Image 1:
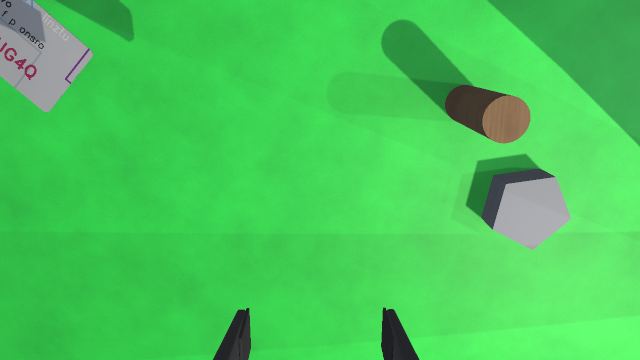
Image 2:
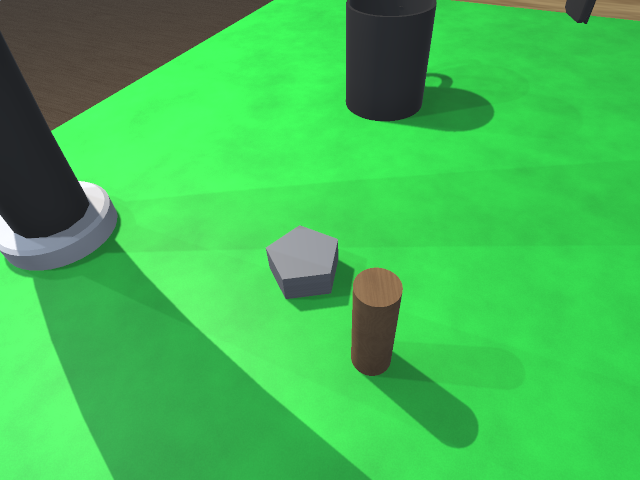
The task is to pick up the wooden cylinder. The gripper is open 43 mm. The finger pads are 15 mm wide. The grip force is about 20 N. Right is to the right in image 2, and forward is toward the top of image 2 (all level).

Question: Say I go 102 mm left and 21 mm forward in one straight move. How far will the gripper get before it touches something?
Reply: All the way
